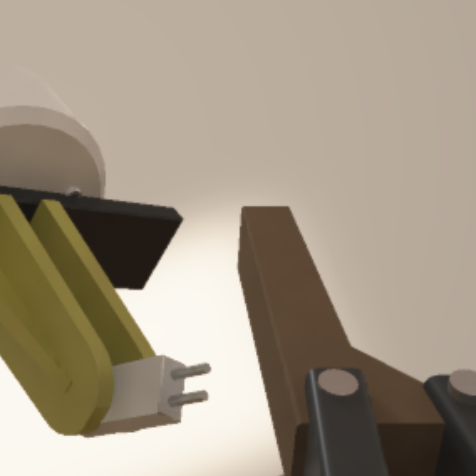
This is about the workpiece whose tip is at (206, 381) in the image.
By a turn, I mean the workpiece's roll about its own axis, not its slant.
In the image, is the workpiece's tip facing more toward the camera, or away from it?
Toward
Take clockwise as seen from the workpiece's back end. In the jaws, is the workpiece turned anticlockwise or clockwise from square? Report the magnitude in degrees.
Anticlockwise, 18°
